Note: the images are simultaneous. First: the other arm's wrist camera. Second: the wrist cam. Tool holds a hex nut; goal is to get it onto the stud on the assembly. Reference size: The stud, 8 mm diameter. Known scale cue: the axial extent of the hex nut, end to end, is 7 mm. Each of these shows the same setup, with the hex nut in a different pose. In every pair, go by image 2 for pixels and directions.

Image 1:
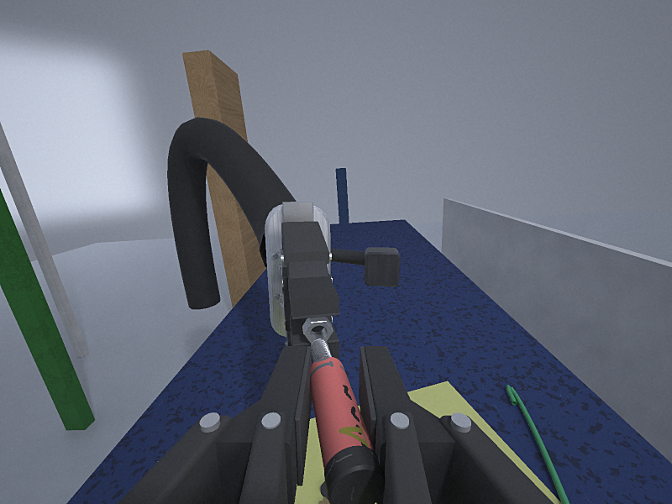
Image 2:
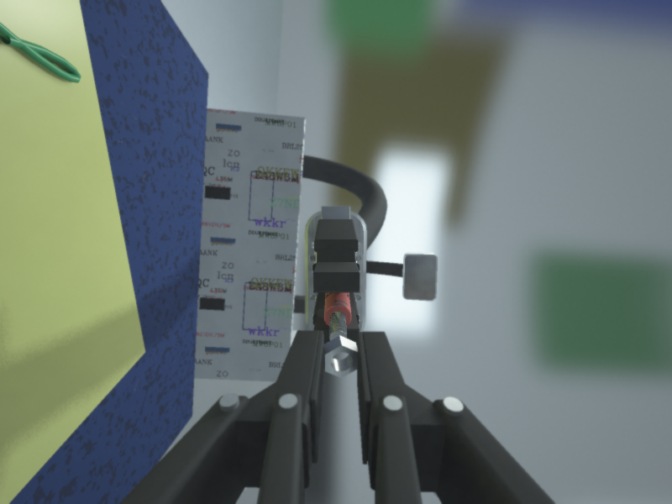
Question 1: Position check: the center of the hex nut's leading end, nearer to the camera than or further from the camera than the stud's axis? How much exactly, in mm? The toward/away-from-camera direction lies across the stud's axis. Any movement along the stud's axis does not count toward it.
1.5 mm nearer
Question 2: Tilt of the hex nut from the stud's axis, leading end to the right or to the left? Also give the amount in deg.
6 degrees left
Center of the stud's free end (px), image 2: (338, 338)
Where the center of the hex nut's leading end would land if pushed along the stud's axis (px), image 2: (339, 335)

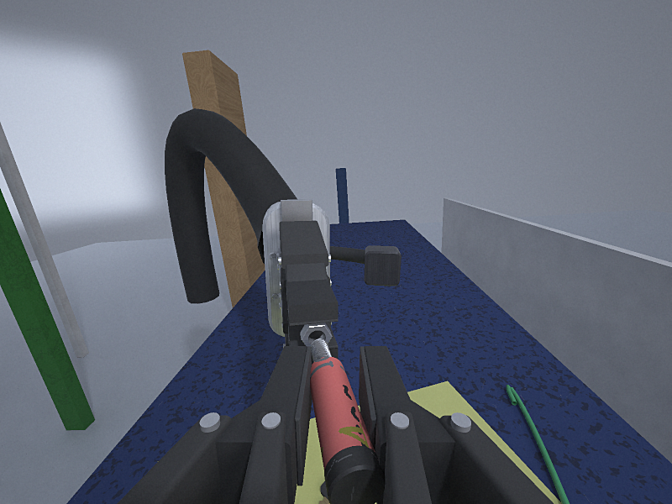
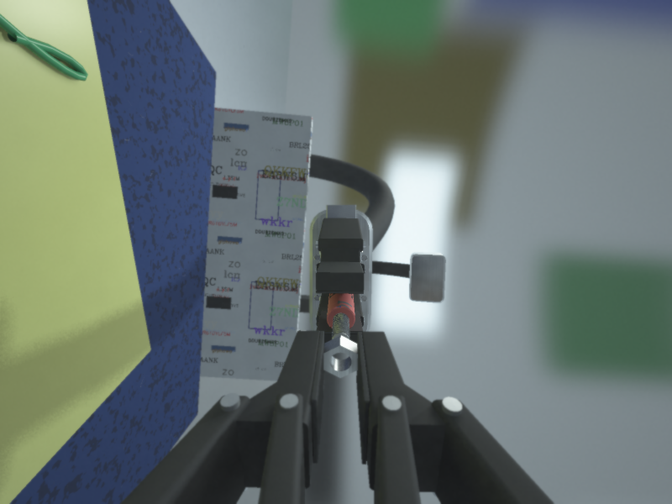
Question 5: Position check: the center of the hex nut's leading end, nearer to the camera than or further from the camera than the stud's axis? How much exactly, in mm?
0.0 mm
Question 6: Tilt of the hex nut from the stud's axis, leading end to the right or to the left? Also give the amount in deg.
0 degrees
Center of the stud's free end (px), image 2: (340, 341)
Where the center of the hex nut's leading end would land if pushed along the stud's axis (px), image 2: (340, 341)

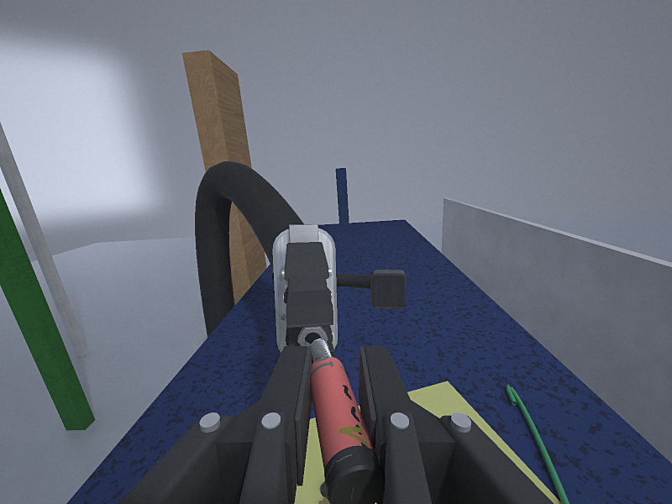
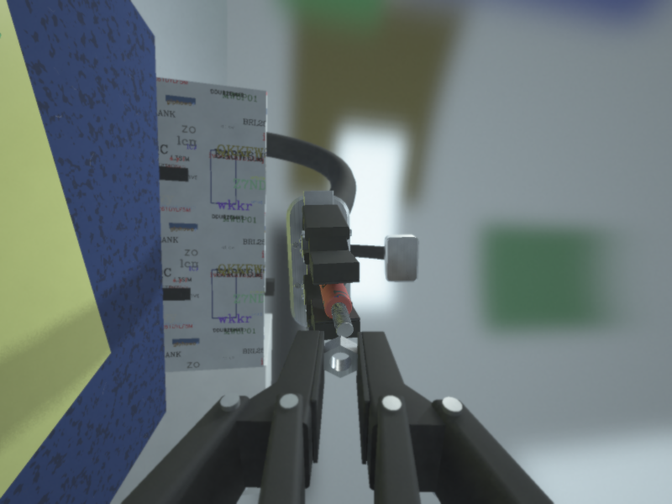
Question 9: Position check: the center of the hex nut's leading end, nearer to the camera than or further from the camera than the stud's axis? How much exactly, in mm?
0.5 mm further
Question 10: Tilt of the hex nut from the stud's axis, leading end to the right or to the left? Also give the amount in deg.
8 degrees right
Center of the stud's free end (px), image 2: (344, 330)
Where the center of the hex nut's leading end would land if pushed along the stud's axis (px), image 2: (336, 333)

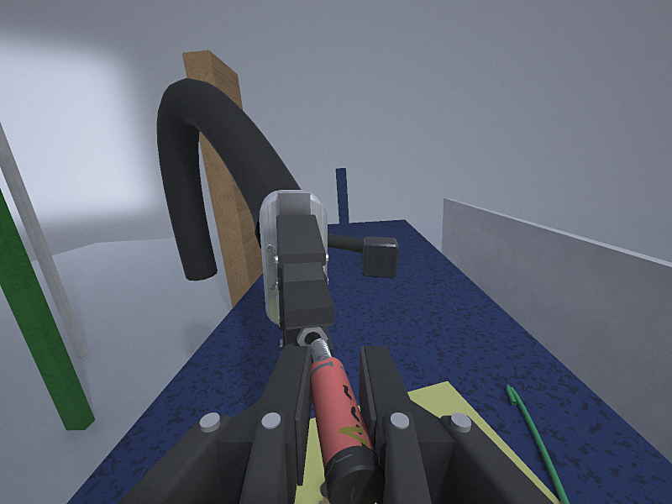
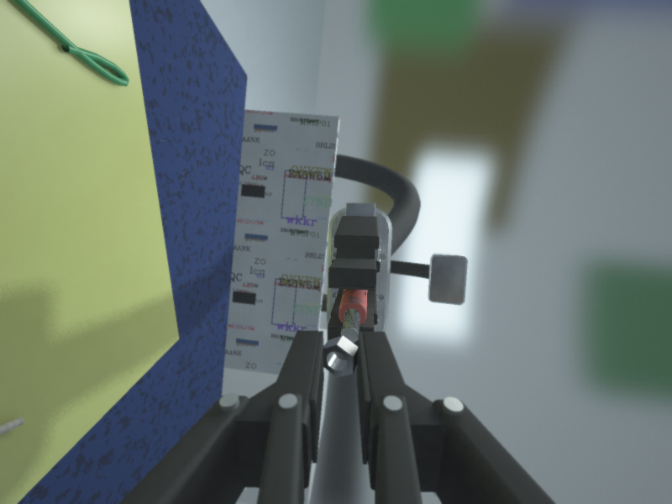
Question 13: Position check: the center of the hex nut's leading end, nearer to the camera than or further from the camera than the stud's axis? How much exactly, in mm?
1.9 mm further
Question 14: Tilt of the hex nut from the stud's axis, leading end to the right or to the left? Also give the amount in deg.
14 degrees right
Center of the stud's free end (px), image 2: (349, 335)
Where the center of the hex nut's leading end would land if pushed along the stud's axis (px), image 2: (344, 338)
